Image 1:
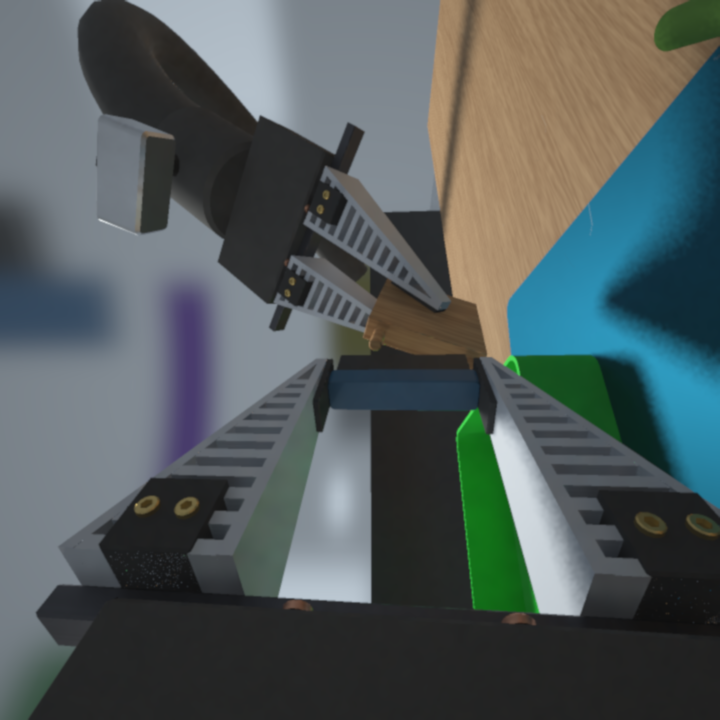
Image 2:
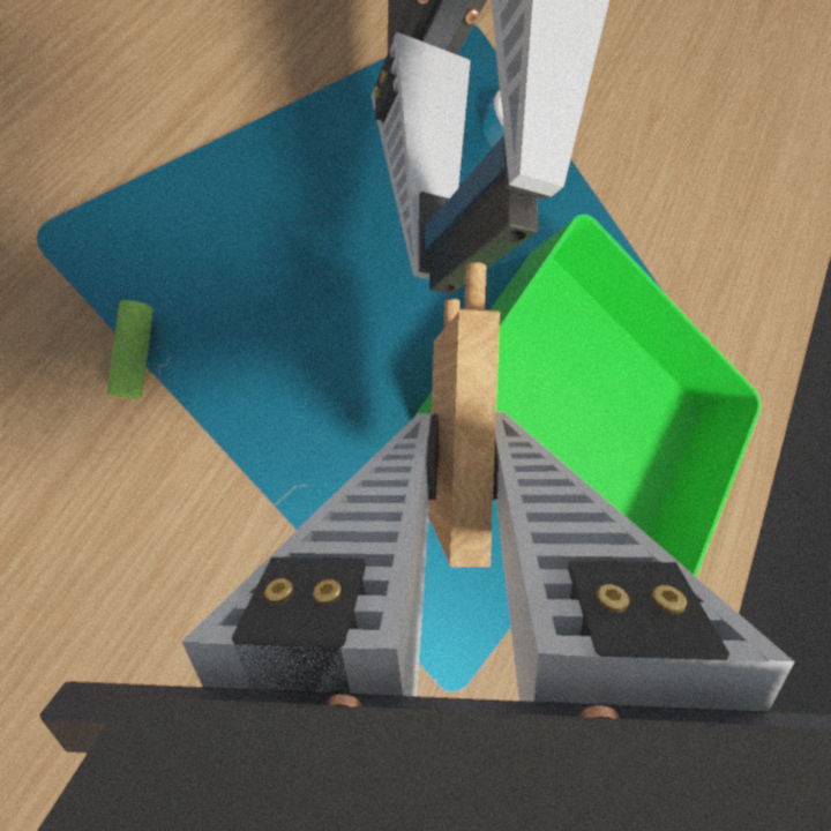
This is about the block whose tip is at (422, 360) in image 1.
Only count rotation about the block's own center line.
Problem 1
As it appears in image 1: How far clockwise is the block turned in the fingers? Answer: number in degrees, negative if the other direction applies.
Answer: -10.4

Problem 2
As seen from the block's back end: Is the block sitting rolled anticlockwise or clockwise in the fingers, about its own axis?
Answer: Clockwise

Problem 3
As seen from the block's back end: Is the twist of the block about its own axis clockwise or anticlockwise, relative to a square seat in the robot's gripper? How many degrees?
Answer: Clockwise, 10.4 degrees

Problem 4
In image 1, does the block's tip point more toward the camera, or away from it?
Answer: Toward
